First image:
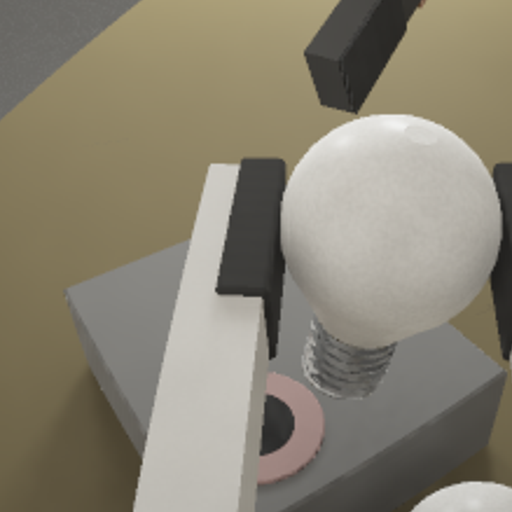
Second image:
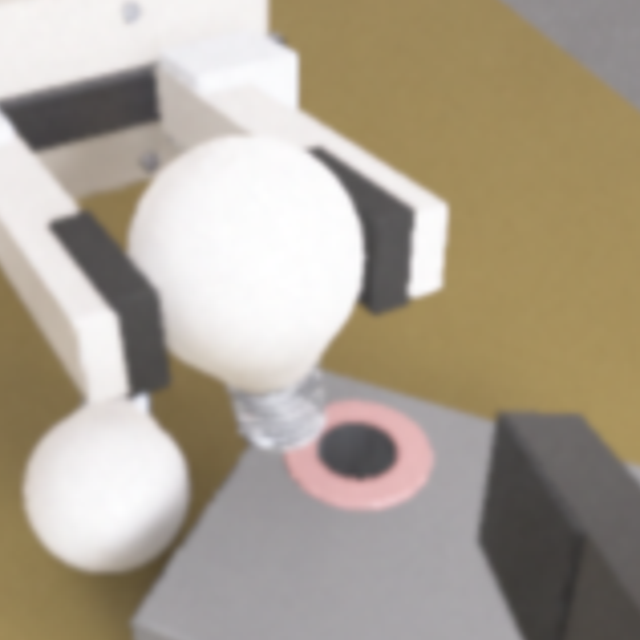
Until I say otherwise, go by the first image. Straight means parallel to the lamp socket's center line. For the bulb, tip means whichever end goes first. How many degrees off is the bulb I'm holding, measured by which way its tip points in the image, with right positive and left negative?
-11°
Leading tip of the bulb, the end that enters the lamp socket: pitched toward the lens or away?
Away
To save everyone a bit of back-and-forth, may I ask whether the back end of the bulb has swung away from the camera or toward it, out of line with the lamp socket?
Toward
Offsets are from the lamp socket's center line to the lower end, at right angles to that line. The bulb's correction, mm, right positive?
-18.9 mm
